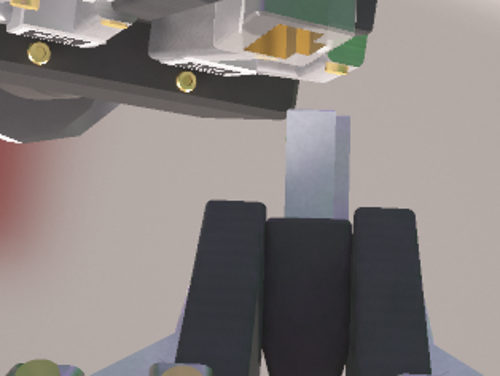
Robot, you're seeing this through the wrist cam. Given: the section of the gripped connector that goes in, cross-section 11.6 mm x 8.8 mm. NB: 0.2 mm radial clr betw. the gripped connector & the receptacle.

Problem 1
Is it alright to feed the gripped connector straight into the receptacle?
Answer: No. Swing the gripped connector's rear end 4 degrees closer to the camera, pivoting on its tip. Roll it 27 degrees clockwise, as seen from its rear end. Move the gripped connector 4.4 mm left and 0.7 mm closer to the camera. Then slide it straight in.

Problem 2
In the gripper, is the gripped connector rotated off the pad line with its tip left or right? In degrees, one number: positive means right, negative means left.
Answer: -1
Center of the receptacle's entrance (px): (282, 42)
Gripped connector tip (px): (310, 117)
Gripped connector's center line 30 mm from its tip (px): (305, 330)
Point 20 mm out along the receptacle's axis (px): (276, 180)
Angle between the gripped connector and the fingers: 48 degrees
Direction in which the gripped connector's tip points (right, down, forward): [0.02, -1.00, 0.06]

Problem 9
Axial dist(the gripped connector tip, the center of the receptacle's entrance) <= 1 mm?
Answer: No
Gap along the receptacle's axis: 10.6 mm
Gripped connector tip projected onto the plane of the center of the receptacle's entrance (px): (313, 45)
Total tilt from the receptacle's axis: 4 degrees
